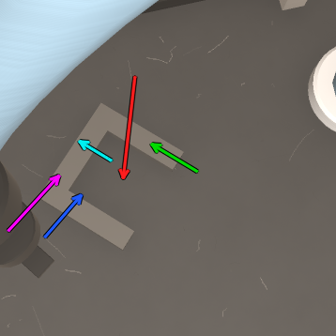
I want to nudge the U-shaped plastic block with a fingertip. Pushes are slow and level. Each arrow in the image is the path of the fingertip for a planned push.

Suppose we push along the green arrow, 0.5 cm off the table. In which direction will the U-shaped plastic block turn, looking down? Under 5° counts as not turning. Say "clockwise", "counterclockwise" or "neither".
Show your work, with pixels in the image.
The push goes from [196, 171] to [152, 144].
In the image, it goes mostly left.
The center of mass is at [103, 170].
The push's line passes above the center of mass.
Pushing left, above the center of mass, turns it counterclockwise.
Answer: counterclockwise
